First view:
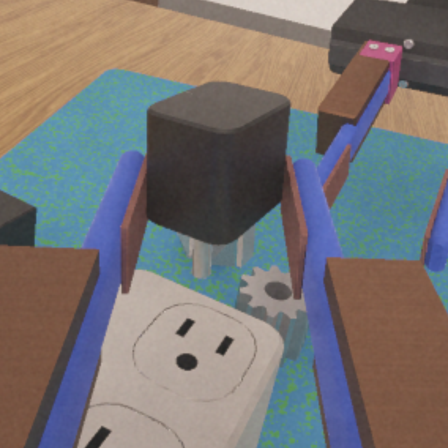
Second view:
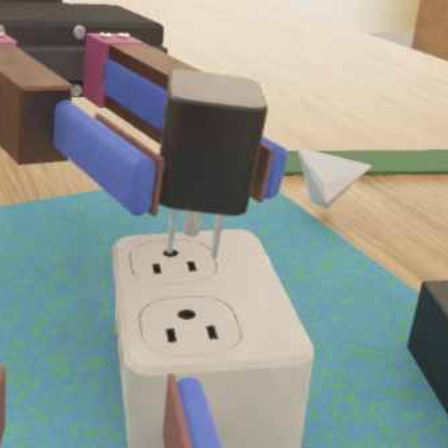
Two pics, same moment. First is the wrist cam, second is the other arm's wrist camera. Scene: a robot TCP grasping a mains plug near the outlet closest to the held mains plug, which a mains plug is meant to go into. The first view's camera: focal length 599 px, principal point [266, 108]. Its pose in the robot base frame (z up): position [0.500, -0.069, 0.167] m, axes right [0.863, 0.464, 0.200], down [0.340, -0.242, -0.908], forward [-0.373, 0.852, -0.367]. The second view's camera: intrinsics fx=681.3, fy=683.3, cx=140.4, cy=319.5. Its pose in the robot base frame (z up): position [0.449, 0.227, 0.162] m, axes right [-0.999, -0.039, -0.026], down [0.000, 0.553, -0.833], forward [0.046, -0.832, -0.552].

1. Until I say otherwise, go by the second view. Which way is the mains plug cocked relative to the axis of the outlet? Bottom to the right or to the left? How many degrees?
left, 8°
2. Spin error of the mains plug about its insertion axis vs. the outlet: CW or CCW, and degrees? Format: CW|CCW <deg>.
CW 8
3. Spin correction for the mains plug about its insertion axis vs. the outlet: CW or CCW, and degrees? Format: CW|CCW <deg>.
CCW 8
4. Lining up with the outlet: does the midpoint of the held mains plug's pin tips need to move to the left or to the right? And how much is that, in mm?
0 mm
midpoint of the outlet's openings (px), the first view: [196, 347]
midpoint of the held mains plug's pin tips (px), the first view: [213, 263]
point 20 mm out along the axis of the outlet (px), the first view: [208, 290]
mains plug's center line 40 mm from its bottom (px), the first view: [221, 120]
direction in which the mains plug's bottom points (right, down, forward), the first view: [-0.07, 0.94, 0.33]
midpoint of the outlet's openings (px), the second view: [189, 324]
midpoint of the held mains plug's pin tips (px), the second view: [191, 243]
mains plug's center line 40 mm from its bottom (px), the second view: [213, 105]
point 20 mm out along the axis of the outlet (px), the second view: [190, 269]
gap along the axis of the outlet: 29 mm
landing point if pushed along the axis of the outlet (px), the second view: [189, 324]
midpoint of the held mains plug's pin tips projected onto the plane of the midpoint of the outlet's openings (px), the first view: [196, 347]
